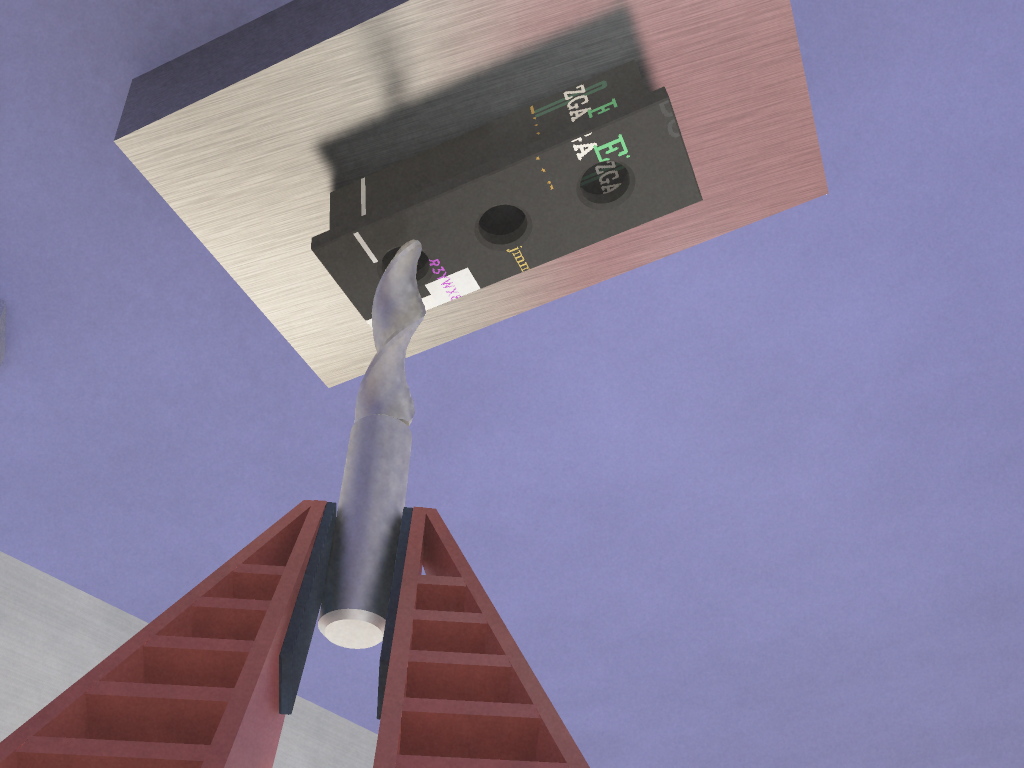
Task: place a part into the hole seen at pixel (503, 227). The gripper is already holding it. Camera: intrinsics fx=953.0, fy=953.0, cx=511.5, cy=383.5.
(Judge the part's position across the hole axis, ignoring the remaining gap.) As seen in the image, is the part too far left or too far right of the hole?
Too far left
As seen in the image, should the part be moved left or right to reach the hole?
Right
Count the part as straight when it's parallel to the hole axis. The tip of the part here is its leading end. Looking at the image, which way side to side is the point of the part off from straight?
Right
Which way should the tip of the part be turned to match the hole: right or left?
Left
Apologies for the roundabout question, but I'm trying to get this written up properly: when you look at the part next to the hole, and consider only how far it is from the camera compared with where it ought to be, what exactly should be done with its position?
Move it farther from the camera
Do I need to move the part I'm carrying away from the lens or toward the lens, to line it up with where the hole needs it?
I need to move it away from the lens.
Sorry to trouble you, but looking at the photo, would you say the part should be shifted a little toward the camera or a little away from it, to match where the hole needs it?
away
